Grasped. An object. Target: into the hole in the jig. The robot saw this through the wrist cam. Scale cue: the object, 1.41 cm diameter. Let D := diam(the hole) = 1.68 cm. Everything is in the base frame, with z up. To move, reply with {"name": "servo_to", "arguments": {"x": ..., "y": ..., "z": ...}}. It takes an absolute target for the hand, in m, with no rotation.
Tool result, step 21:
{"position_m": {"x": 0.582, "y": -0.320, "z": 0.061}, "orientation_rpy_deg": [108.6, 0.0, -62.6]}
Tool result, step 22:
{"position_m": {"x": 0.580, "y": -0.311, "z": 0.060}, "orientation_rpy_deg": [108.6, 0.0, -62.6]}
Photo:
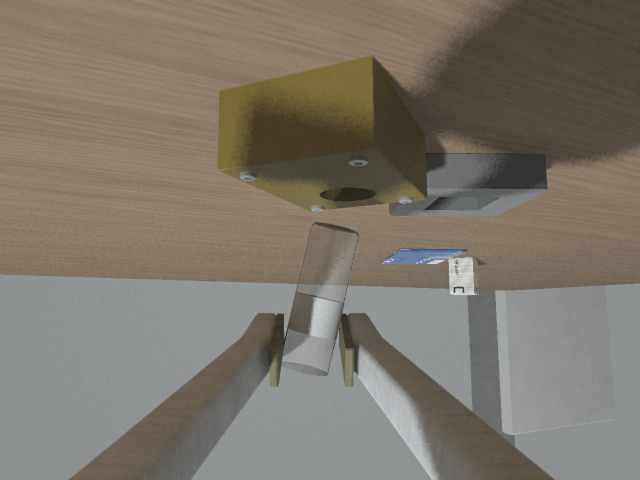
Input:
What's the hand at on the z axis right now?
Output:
0.060

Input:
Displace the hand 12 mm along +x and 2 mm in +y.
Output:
{"name": "servo_to", "arguments": {"x": 0.592, "y": -0.309, "z": 0.060}}

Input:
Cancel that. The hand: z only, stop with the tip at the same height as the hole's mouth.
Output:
{"name": "servo_to", "arguments": {"x": 0.580, "y": -0.311, "z": 0.049}}
